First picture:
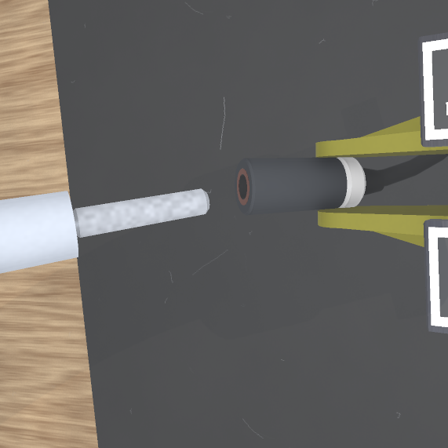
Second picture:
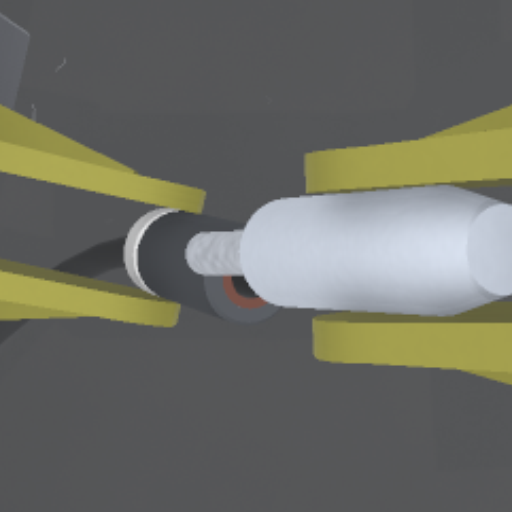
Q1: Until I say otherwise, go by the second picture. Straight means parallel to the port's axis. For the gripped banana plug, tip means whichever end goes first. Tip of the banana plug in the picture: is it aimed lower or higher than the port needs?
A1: lower

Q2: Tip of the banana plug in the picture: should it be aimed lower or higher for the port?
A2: higher

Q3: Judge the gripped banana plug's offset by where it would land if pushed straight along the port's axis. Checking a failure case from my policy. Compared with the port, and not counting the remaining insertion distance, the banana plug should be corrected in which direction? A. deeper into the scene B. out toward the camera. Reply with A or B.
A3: A

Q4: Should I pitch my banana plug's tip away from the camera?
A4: No.

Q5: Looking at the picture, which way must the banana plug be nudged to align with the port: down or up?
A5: Down

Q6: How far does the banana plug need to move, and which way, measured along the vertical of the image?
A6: 1 mm toward the bottom
